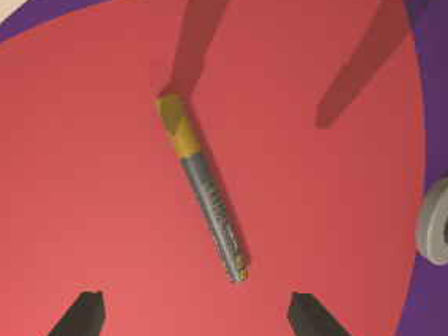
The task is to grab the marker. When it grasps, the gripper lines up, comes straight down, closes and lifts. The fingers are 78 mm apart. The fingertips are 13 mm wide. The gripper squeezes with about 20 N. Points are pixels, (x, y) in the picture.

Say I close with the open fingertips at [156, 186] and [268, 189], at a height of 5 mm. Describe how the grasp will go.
It's held firmly, and lifts cleanly.
